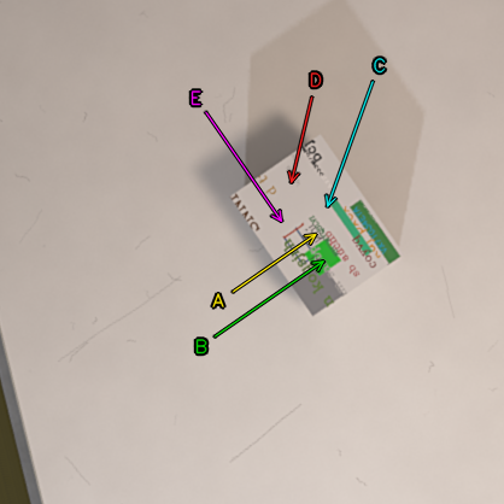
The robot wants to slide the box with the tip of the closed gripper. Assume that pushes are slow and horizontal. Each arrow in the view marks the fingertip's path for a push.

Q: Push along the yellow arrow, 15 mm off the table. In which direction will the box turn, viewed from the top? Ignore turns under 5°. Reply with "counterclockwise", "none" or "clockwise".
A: none
